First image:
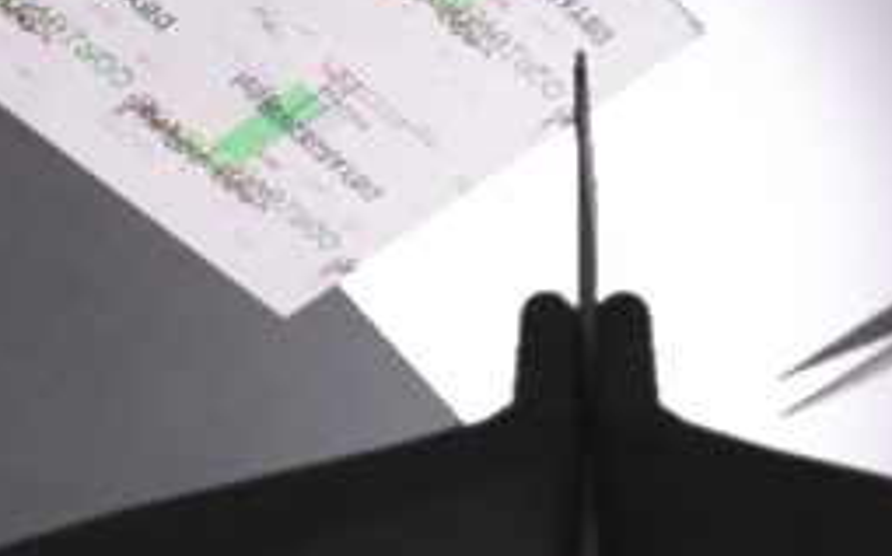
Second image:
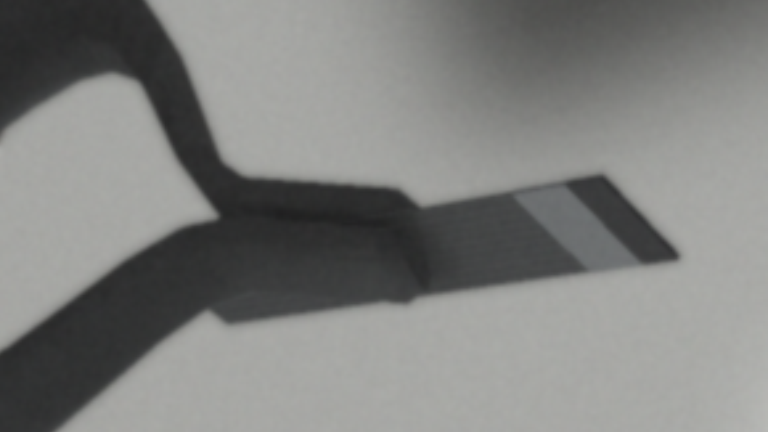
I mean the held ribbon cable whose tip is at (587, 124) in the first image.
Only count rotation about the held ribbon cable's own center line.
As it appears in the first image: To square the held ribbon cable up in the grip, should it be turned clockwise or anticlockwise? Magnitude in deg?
Clockwise, 4°
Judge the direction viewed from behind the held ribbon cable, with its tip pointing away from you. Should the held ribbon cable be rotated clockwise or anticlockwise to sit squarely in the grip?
Clockwise
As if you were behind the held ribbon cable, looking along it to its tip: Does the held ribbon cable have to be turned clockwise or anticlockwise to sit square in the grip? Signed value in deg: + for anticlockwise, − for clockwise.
-4
